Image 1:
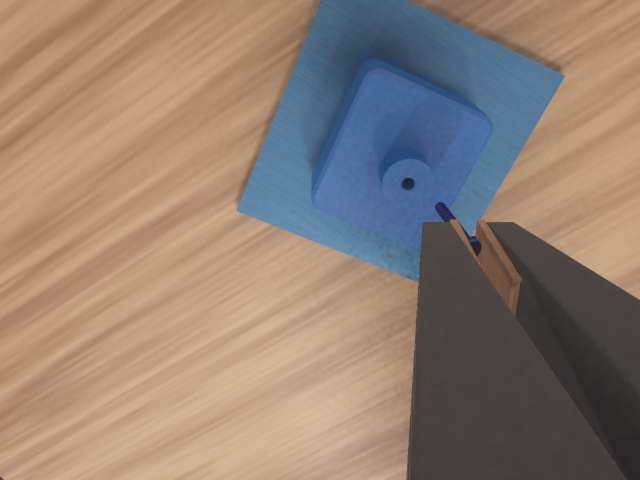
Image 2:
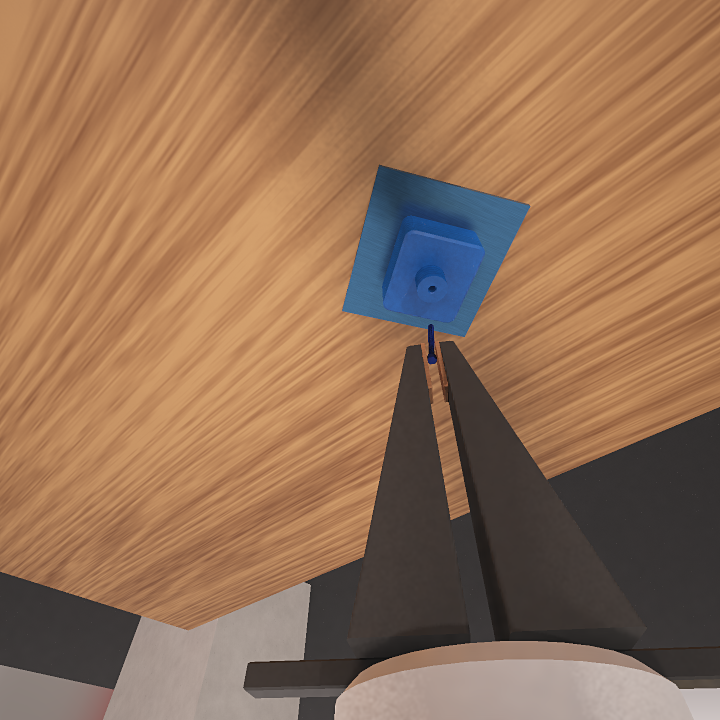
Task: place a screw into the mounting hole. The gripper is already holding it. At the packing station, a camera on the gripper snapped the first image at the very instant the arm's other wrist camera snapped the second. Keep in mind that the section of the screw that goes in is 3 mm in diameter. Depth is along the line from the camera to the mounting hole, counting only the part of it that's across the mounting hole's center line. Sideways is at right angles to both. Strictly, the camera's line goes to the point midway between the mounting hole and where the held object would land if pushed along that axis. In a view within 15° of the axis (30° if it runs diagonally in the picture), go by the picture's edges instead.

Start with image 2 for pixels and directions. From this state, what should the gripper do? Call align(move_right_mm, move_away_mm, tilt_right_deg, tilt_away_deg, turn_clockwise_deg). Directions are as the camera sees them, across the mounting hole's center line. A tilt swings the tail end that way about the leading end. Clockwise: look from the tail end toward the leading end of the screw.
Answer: align(4.9, -3.3, 6, 1, 0)
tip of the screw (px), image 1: (439,206)
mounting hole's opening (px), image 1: (408,184)
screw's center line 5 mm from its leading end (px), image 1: (445,213)
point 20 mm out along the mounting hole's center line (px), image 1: (417,207)
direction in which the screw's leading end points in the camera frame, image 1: [-0.10, -0.41, 0.90]
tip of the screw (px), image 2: (430,326)
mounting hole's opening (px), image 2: (432,289)
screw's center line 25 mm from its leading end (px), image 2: (431,357)
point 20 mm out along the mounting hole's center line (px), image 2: (437,309)
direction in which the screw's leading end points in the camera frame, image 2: [0.11, -0.66, 0.75]
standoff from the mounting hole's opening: 28.9 mm
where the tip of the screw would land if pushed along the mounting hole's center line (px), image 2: (424,296)
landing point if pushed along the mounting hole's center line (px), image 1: (423,172)
